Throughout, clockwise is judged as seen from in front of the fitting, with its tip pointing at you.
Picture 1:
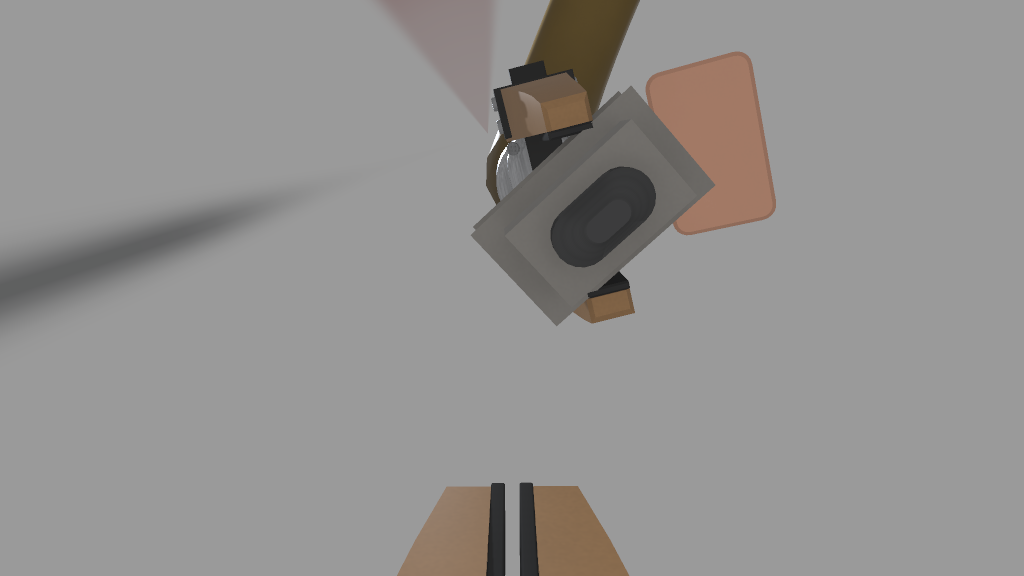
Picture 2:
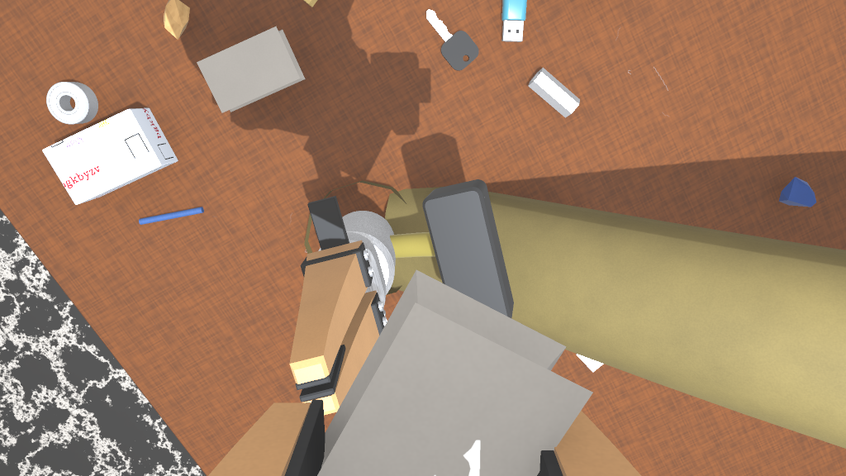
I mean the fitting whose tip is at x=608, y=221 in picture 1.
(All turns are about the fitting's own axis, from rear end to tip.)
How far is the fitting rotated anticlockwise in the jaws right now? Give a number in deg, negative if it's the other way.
28.6
